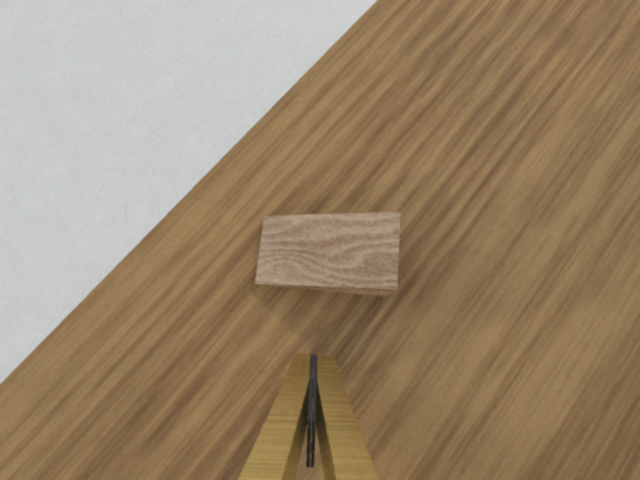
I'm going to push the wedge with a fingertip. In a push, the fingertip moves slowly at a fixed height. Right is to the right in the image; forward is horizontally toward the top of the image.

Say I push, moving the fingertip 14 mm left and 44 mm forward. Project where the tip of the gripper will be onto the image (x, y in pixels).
(279, 263)

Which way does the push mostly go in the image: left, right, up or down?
up

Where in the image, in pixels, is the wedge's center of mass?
(341, 253)

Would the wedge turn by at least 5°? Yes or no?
Yes
